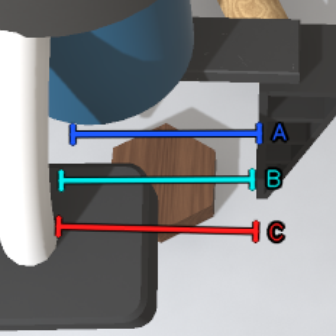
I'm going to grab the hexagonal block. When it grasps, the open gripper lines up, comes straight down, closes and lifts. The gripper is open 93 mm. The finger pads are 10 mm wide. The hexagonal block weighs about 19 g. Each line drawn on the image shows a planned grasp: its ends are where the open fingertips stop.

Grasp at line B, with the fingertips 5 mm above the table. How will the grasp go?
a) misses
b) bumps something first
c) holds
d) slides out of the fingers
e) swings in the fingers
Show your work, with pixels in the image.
Open fingertips: (61, 180) and (252, 179)
Way in: clear.
The fingers overlap it by 10 mm from their tips.
Width at the pads: 49 mm
Once gripped, the pads press on it head-on.
Weight: about 19 g
Center of mass: (163, 182), 2 mm horizontally from the middle of where it's gripped
The pads can hold that.
Answer: c
